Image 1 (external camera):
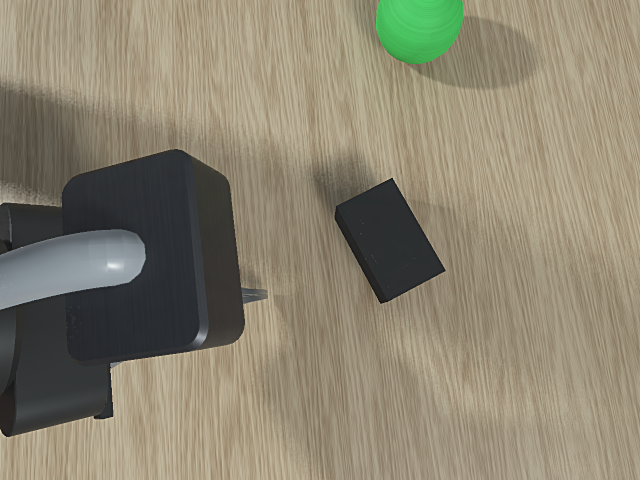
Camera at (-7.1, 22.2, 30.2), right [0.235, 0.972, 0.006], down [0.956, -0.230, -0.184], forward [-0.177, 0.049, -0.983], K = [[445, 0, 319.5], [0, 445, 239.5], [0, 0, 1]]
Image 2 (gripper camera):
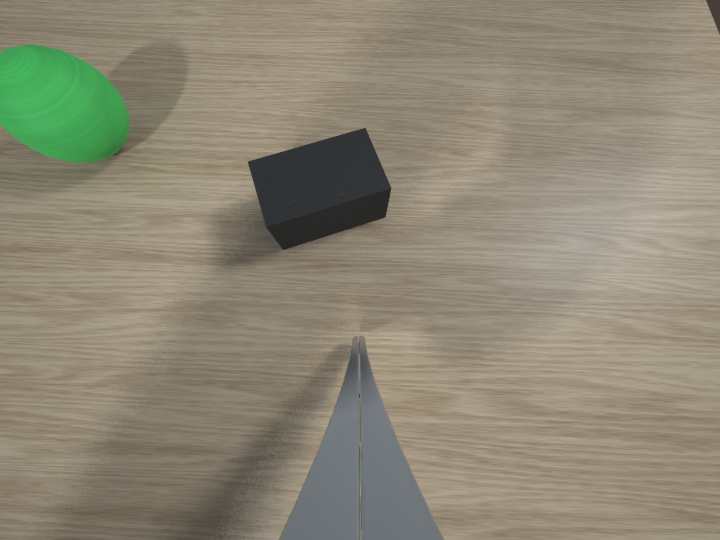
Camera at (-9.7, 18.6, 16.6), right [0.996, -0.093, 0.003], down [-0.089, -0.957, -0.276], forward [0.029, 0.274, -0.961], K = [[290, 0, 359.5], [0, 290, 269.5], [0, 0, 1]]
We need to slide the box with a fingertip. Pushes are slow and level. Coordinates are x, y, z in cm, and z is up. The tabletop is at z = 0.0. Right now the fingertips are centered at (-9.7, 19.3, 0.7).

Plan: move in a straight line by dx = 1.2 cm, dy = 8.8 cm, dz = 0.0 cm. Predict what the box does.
It slides, and turns counterclockwise by about 25° (seen from above).
